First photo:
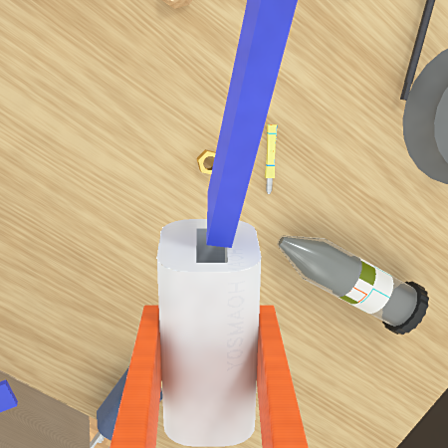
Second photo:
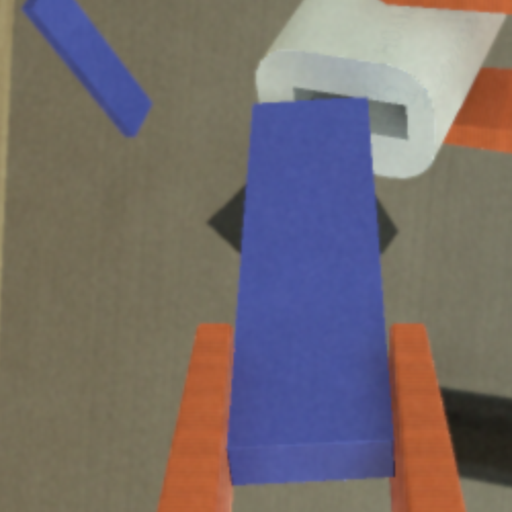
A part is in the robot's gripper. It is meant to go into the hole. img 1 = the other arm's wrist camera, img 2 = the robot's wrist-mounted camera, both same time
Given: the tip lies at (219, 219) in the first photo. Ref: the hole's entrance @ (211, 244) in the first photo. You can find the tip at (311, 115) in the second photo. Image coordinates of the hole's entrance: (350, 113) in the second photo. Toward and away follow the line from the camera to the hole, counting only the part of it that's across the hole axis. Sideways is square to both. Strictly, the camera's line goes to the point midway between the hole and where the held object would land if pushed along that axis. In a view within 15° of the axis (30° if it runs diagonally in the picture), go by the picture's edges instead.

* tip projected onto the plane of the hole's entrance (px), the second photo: (321, 99)
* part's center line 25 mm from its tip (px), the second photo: (311, 200)
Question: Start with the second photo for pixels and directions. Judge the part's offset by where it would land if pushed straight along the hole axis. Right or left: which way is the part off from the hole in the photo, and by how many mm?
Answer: Left, 5.0 mm
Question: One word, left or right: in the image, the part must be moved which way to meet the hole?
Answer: right
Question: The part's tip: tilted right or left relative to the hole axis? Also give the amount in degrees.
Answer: 15° left
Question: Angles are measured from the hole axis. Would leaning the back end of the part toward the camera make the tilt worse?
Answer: Yes
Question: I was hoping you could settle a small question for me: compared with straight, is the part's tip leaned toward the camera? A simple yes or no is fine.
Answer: No
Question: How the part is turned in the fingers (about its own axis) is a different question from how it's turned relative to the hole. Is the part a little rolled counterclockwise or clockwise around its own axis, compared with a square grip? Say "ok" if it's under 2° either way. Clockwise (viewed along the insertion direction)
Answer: counterclockwise
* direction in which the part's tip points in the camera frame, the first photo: [-0.16, 0.66, 0.74]
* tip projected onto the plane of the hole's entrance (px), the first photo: (219, 236)
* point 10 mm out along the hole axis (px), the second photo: (327, 152)
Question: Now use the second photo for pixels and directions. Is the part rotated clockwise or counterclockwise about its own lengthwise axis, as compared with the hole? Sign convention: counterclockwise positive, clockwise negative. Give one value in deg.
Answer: 0
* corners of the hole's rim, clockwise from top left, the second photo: (292, 86), (406, 105), (408, 140), (296, 120)
